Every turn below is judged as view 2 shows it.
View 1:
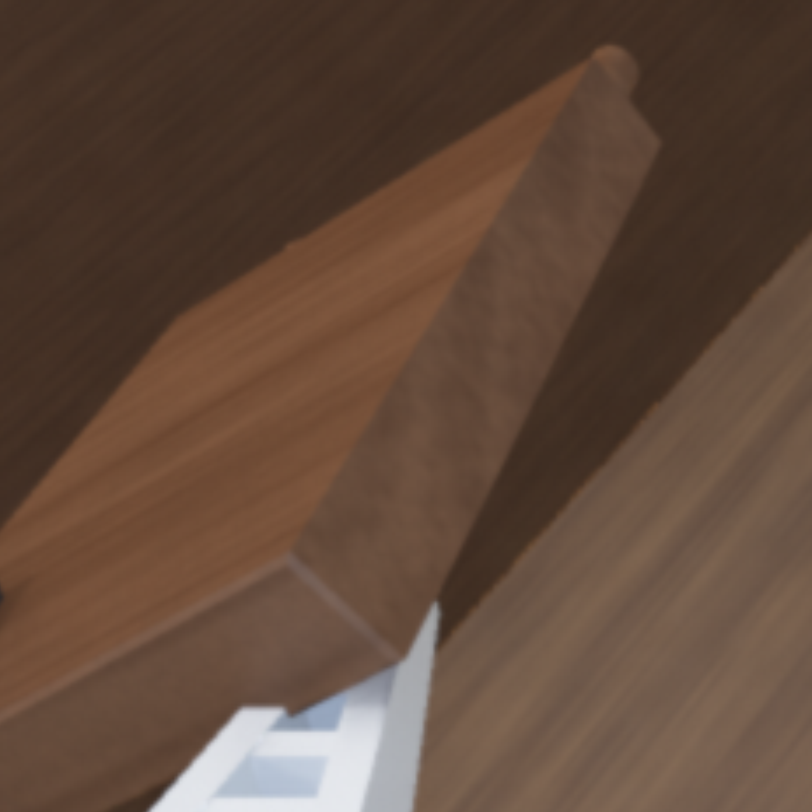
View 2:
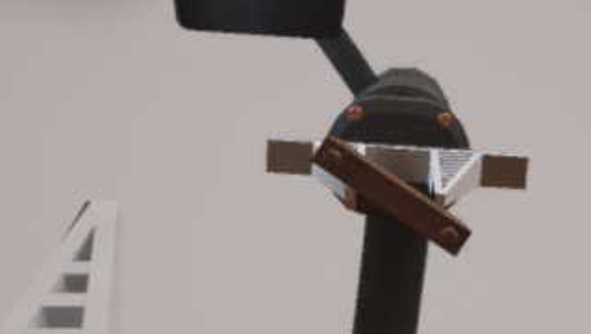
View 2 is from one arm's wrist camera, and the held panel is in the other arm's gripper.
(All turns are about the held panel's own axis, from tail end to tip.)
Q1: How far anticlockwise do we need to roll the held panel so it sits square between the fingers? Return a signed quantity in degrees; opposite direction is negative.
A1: 30
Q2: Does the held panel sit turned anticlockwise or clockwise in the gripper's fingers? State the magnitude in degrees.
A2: 30 deg clockwise
